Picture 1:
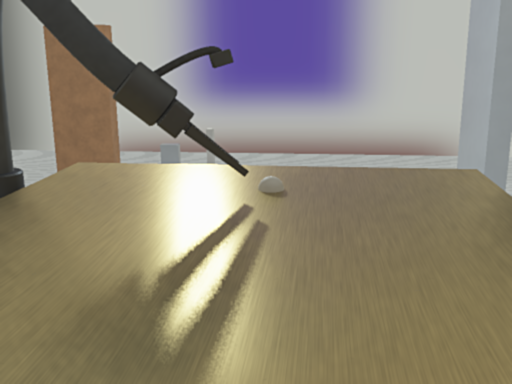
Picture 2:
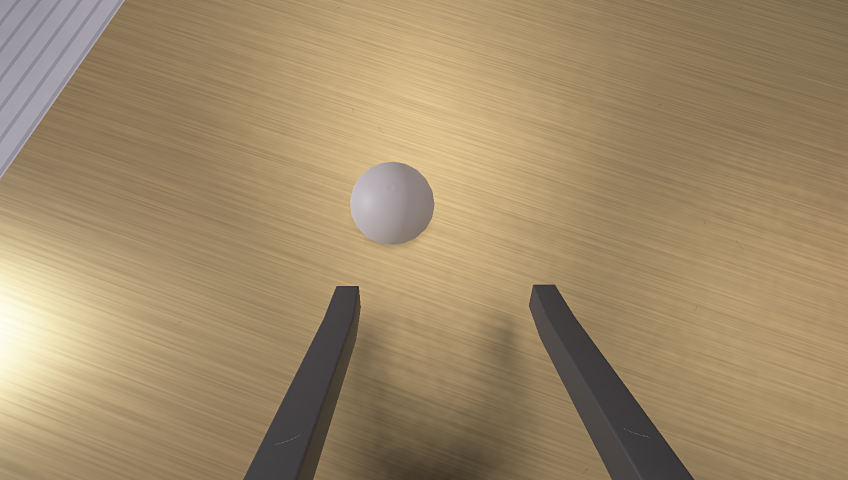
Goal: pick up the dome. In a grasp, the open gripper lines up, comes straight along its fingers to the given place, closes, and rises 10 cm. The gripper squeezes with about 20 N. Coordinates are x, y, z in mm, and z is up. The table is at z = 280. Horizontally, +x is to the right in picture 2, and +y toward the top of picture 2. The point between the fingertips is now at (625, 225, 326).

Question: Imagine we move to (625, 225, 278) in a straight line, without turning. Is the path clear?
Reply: No
